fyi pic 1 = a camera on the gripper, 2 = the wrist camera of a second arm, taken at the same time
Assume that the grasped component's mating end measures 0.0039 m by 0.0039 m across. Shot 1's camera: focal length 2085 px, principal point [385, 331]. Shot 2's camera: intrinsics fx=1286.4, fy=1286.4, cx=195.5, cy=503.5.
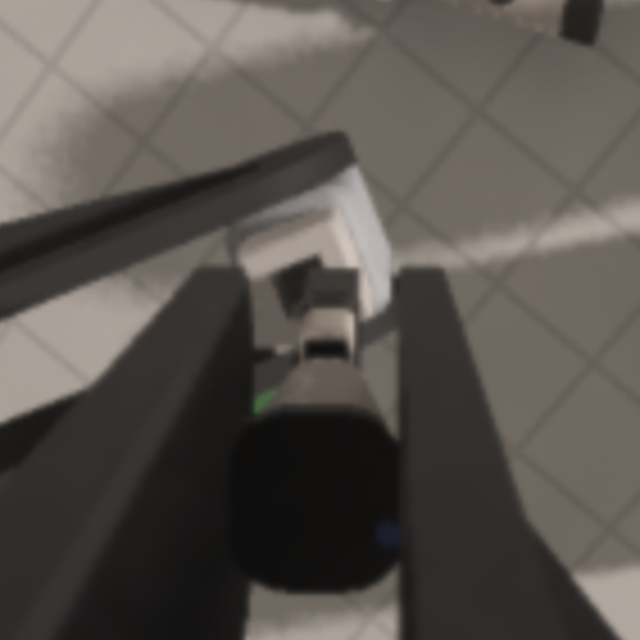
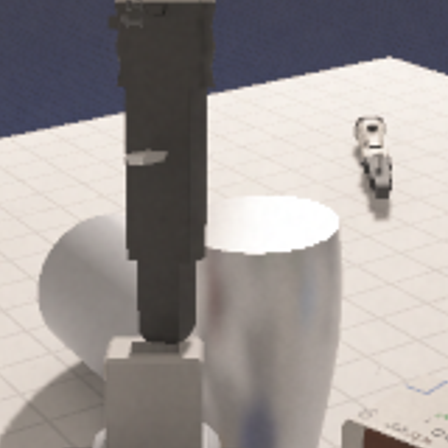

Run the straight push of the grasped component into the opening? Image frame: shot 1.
Not yet. Turn the grasped component 22° counterclockwise, as seen from its back end. Shift the grasped component 2.5 mm left. Then slide it straight in.
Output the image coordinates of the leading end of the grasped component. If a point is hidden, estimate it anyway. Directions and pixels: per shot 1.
[336, 289]
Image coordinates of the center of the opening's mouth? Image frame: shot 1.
[303, 288]
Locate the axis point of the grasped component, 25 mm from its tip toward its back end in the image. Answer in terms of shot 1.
[329, 359]
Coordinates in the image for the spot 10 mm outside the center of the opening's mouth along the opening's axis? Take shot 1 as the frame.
[298, 313]
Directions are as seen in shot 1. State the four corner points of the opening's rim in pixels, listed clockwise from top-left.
[268, 272], [319, 252], [339, 303], [288, 322]
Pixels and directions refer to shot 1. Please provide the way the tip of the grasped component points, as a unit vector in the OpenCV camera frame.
[-0.01, -0.20, 0.98]
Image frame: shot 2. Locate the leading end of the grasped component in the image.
[167, 339]
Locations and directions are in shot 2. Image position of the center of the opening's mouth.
[154, 347]
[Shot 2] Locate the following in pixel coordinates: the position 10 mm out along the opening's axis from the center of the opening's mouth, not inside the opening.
[153, 232]
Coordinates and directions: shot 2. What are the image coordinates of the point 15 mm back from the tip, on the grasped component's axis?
[166, 167]
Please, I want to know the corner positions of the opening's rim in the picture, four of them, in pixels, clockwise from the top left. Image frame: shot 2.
[131, 342], [179, 342], [178, 353], [129, 353]
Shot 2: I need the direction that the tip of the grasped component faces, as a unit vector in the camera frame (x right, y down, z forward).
[0.00, 0.94, 0.35]
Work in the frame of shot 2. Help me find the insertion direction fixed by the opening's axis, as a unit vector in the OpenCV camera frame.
[0.00, 0.94, 0.35]
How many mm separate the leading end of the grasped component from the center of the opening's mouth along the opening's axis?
0.2 mm
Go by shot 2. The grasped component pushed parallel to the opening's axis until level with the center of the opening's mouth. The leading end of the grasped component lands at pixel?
[167, 341]
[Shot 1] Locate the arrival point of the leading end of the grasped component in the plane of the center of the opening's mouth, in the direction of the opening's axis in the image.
[336, 289]
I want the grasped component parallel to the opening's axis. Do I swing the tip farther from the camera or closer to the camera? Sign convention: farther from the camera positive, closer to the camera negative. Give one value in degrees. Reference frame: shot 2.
0
